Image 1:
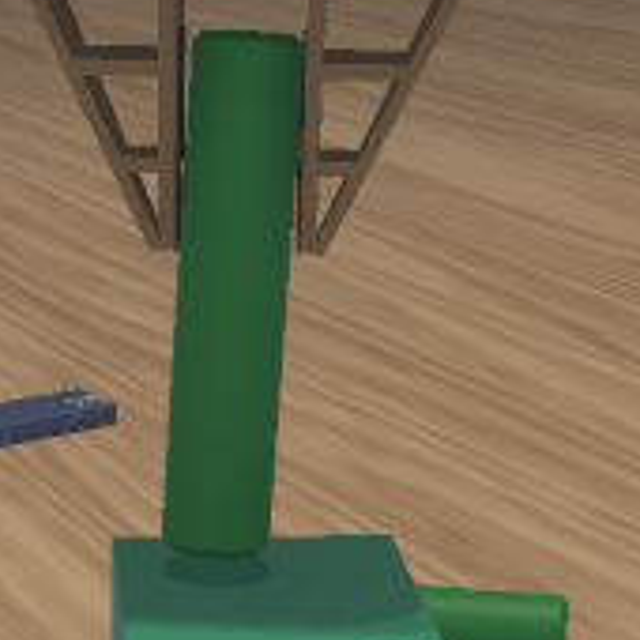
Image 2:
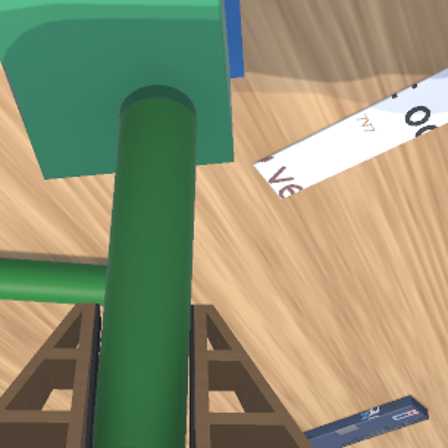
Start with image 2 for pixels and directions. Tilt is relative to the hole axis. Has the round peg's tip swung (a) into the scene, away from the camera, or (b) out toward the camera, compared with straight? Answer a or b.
b

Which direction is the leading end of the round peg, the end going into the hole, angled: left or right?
right

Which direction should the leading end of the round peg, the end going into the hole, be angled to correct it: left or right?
left

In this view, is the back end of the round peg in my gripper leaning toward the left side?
Yes

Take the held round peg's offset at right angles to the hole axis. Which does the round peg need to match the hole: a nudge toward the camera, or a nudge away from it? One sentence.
It needs a nudge away from the camera.
